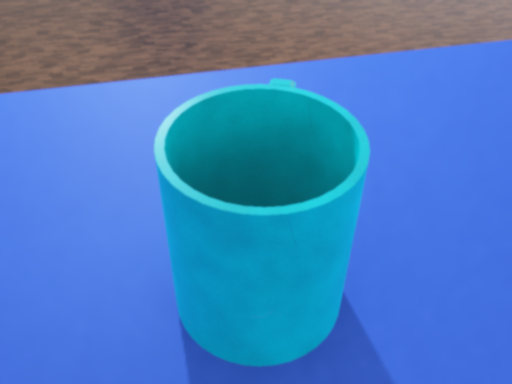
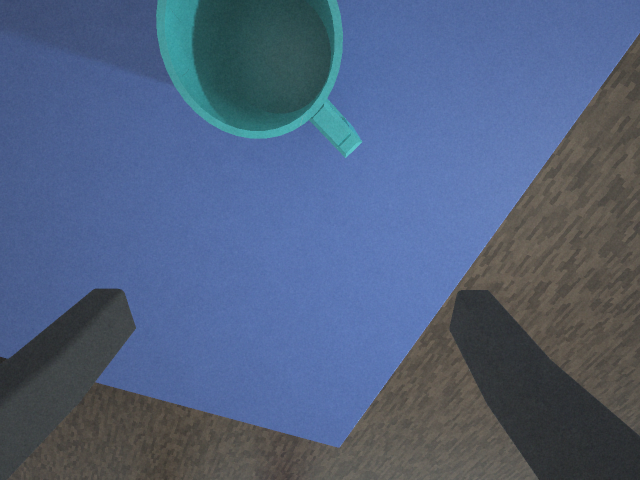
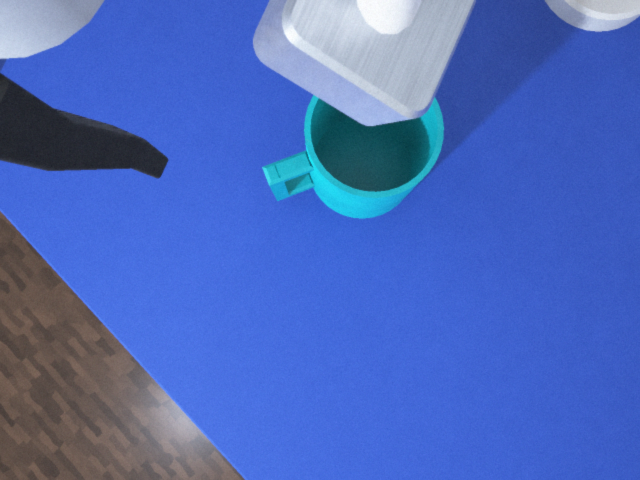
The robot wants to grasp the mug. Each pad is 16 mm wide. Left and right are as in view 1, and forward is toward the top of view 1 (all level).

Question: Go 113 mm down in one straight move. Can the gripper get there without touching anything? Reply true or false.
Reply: true
